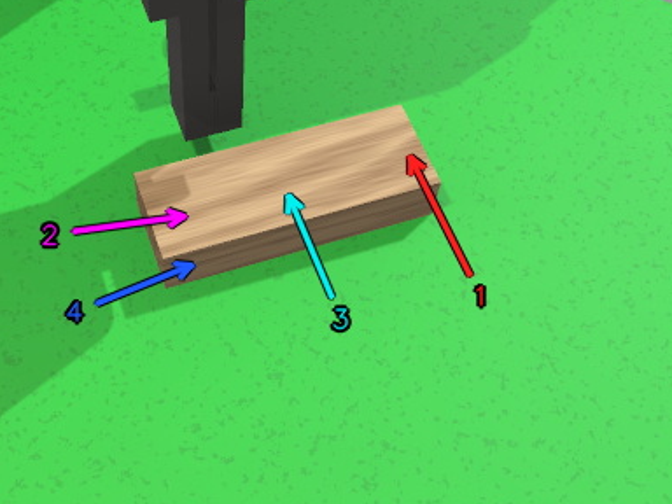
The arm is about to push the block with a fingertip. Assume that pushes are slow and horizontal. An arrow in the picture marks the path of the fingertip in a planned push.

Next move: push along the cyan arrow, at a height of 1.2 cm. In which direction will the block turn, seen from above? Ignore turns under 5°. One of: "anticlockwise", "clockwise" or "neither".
neither
